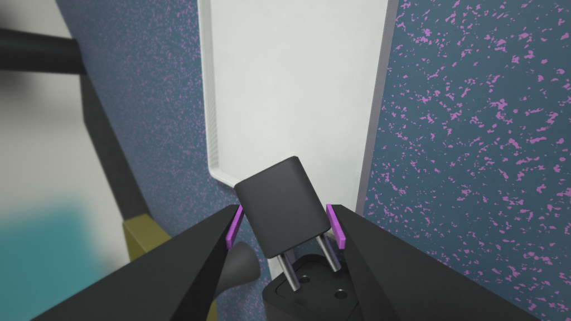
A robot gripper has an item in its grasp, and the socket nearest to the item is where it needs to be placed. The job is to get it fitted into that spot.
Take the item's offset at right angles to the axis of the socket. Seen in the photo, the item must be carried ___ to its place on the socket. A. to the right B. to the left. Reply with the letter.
A

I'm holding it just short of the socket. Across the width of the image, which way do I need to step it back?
To the right.

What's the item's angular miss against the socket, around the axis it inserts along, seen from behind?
42 degrees counterclockwise

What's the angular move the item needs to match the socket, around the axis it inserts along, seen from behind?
42 degrees clockwise

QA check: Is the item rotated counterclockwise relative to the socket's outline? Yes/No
Yes

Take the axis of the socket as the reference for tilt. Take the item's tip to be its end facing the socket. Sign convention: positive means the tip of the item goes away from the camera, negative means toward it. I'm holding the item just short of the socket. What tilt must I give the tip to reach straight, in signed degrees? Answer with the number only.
14

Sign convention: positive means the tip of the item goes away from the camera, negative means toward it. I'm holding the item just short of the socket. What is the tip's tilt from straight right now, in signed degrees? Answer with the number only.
-14

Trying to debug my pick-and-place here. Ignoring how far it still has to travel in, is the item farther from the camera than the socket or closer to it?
Closer

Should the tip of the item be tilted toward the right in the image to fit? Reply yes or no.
no

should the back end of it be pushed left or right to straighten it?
right
